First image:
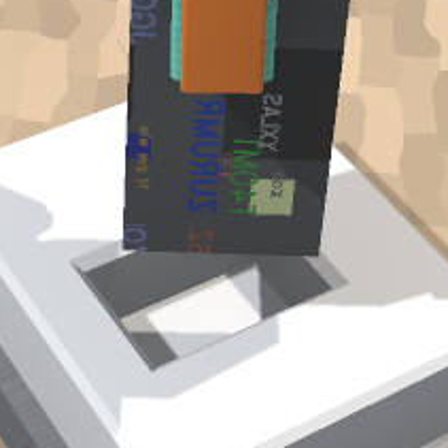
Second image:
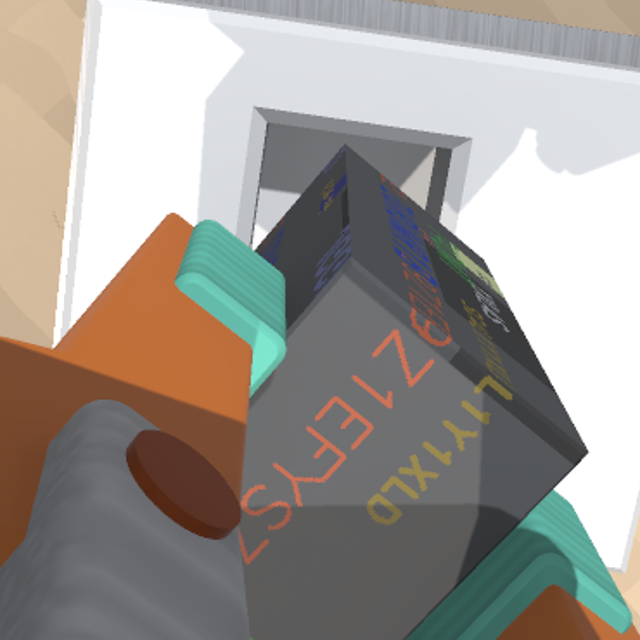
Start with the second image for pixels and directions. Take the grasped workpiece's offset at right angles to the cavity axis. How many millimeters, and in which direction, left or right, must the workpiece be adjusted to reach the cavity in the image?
2 mm, right
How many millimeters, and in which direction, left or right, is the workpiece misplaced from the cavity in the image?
2 mm, left
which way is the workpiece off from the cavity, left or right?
left
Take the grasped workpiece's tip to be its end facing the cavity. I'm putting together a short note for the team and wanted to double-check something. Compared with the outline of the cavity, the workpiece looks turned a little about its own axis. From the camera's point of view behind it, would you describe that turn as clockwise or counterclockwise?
Clockwise
